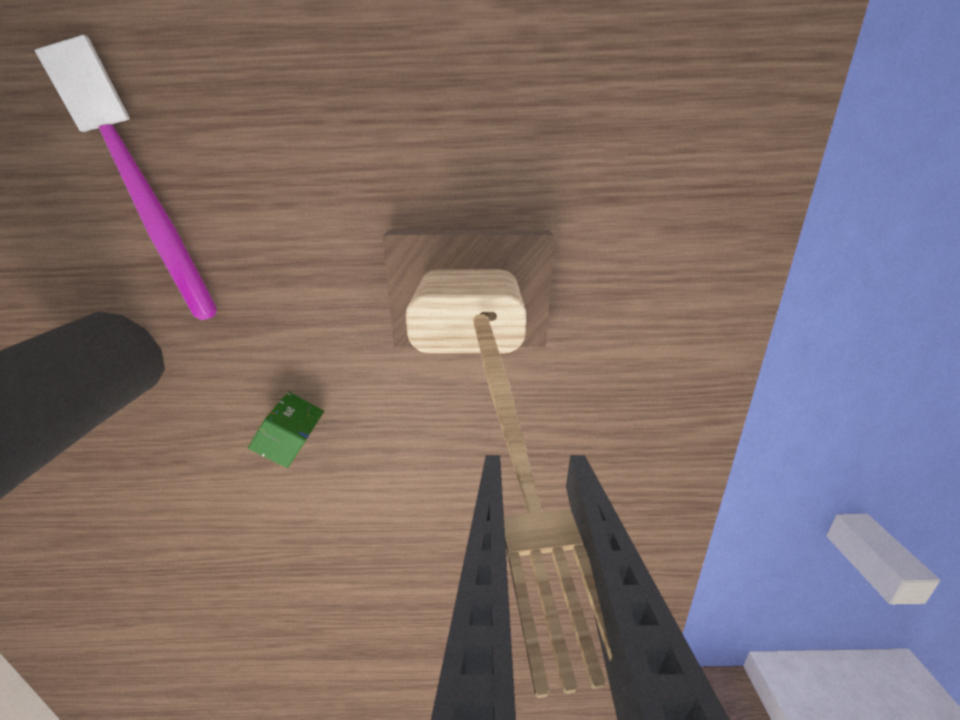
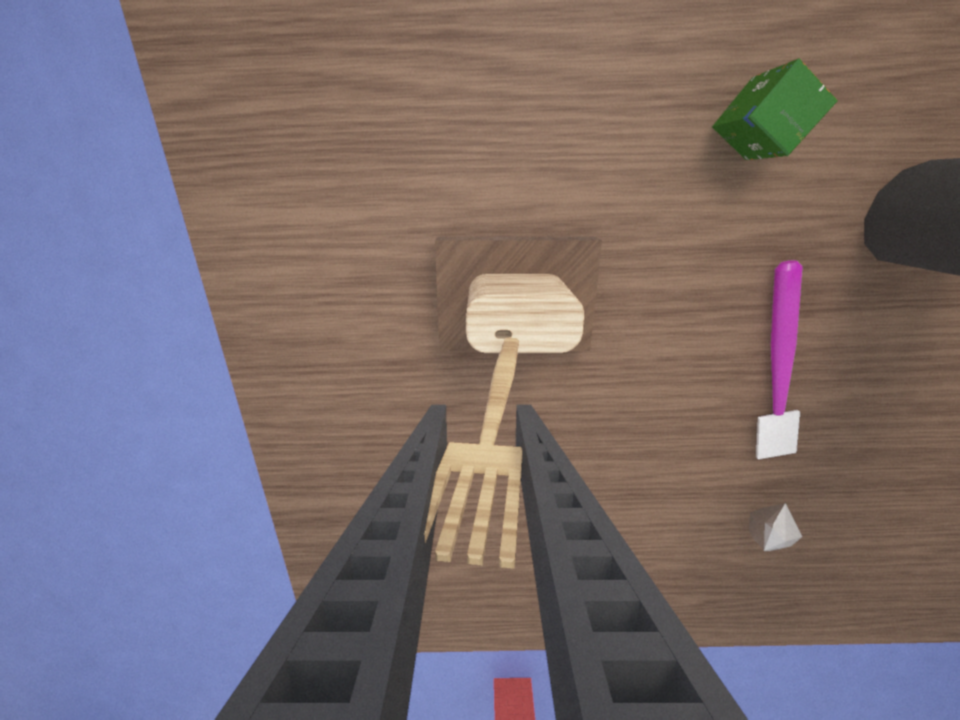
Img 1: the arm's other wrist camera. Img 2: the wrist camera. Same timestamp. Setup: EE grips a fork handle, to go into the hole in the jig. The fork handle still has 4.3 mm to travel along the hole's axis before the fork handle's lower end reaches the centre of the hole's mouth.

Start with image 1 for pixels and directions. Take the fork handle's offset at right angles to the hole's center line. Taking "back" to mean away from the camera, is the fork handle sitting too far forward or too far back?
too far forward
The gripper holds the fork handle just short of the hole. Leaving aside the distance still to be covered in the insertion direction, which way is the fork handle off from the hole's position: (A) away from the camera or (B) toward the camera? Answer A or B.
B
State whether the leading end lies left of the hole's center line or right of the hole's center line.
left
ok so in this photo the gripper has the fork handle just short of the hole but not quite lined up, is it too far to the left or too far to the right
too far to the left
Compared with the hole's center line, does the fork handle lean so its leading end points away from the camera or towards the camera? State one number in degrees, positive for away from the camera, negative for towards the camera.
-6.7
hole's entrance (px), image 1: (488, 316)
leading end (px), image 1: (479, 316)
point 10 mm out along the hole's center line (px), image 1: (488, 323)
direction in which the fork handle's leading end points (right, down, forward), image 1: [-0.13, -0.53, 0.84]
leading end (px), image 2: (511, 339)
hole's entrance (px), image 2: (503, 334)
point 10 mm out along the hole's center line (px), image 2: (504, 340)
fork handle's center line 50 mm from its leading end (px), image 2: (505, 367)
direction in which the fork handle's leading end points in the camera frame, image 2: [0.13, -0.28, 0.95]
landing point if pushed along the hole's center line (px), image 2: (511, 337)
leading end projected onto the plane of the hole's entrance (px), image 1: (479, 313)
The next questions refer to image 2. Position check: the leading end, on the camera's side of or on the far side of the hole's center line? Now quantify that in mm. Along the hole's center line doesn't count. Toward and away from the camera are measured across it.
far side, 2.3 mm
